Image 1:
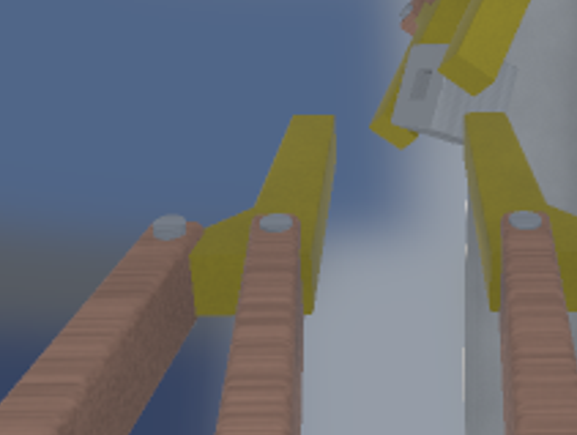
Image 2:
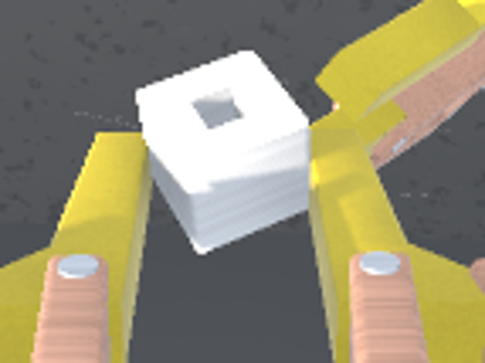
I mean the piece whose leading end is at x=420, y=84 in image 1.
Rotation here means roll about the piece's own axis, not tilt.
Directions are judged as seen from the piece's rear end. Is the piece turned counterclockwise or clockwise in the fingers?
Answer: Counterclockwise
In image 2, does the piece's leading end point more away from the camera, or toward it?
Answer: Away
